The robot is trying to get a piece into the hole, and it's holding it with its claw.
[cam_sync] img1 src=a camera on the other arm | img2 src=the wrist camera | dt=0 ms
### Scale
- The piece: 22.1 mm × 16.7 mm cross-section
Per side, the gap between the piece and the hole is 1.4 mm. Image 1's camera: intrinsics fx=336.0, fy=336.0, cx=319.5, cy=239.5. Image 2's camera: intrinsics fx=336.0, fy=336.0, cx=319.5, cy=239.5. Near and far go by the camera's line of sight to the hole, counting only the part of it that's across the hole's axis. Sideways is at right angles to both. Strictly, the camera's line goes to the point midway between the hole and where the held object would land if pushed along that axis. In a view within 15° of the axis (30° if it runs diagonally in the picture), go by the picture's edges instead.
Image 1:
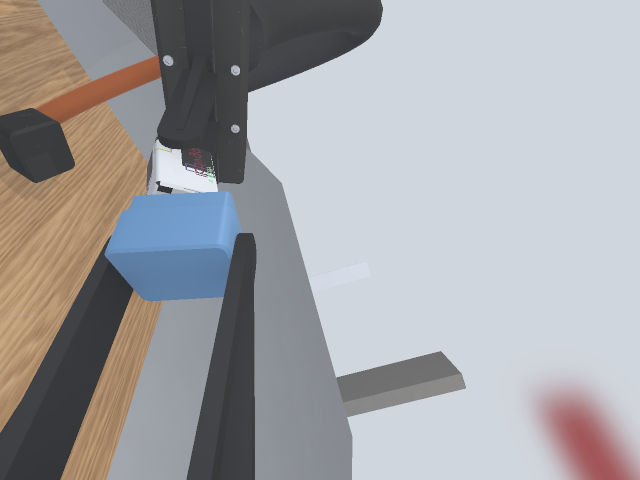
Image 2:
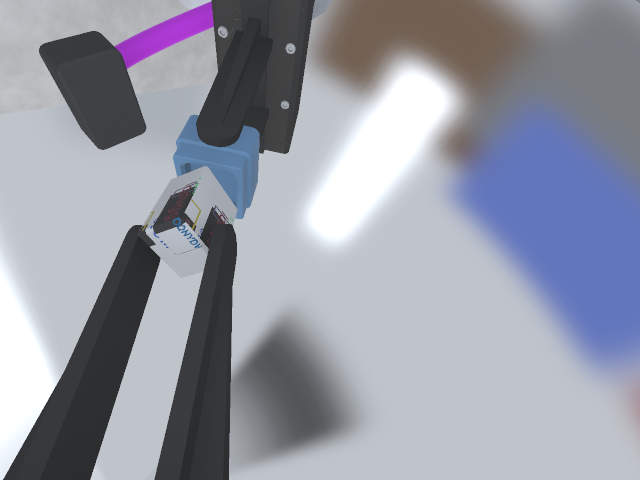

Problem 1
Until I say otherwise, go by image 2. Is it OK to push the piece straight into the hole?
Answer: Not yet. Tilt the piece's back end 15° farther from the camera, pivoting on its leading end. Turn it 33° clockwise, as seen from its back end. Shift the piece 1.3 mm right and 4.7 mm farther from the camera. Then guide it straight in.

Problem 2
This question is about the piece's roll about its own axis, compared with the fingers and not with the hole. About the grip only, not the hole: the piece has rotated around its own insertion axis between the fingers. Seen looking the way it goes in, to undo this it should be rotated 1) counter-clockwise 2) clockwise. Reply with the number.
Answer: 2
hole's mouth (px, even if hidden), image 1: [193, 219]
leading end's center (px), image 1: [183, 207]
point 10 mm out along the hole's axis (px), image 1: [197, 199]
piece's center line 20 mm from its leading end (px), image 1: [180, 176]
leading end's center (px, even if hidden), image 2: [205, 194]
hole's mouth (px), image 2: [211, 190]
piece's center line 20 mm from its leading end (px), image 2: [191, 227]
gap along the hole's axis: 6.5 mm
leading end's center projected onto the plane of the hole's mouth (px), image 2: [210, 182]
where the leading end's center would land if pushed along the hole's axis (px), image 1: [179, 220]

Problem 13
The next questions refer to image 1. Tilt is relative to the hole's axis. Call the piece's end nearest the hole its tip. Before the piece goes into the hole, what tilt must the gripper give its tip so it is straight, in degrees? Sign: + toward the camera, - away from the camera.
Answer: -10°
